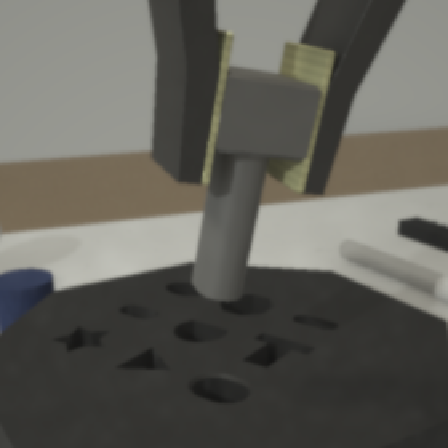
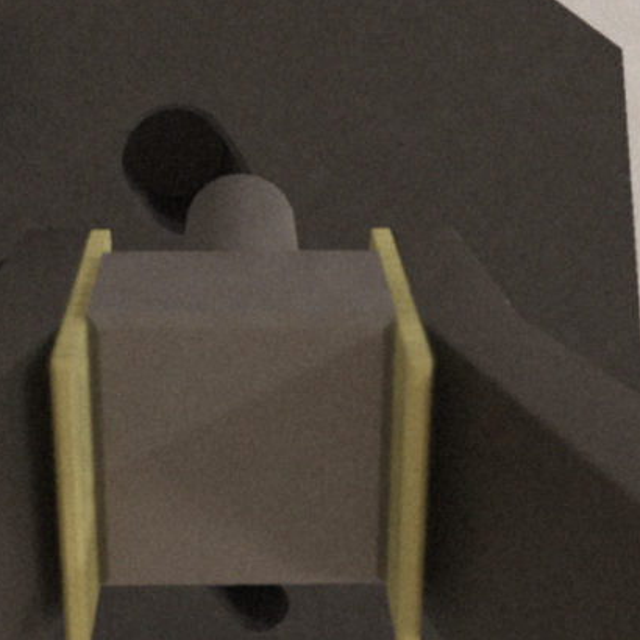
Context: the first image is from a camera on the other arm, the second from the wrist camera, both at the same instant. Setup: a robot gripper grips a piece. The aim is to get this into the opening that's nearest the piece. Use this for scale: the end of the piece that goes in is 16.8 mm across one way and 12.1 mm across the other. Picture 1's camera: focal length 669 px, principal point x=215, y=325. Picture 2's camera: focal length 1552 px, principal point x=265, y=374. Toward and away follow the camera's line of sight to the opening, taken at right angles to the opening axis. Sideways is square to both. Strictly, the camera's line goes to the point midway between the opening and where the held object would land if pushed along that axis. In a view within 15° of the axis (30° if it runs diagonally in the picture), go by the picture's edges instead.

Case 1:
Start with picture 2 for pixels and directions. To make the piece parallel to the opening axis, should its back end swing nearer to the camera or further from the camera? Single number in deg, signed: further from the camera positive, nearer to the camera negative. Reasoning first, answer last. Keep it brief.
Leading end at x=240, y=247
50 mm back along its center line: x=241, y=427
If it were straight, that would be at x=350, y=460
The difference has a component of 72.3 px nearer to the camera
At about 10.45 px/mm, that's 72.3 / 10.45 = 6.9 mm
Its back end leans asin(6.9 / 50) = 8° that way, so its leading end points further from the camera
Final answer: 8
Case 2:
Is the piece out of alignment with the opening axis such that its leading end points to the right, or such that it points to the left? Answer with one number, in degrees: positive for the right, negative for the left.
8
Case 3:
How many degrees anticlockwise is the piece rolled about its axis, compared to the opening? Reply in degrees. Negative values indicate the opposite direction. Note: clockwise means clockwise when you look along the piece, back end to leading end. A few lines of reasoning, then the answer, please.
Across its leading end, its midline runs from x=186, y=247 to x=294, y=247
Matched to the opening, that would run from x=195, y=275 to x=286, y=218
So it's rolled about 33° clockwise
Final answer: -33
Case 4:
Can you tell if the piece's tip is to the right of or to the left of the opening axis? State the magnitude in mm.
2.2 mm right
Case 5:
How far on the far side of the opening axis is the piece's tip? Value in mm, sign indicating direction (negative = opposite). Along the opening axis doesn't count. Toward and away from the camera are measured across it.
-1.5
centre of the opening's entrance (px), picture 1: x=220, y=387
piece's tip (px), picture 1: x=216, y=288
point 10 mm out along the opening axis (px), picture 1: x=219, y=357
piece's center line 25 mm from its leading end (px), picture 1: x=232, y=199
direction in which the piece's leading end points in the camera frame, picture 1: [-0.17, 0.90, 0.41]
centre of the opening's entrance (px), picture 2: x=184, y=175
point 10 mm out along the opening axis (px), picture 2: x=196, y=201
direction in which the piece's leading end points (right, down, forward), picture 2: [-0.02, -0.37, 0.93]
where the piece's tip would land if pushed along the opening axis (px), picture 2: x=195, y=158
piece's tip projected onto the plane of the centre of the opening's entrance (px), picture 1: x=218, y=391
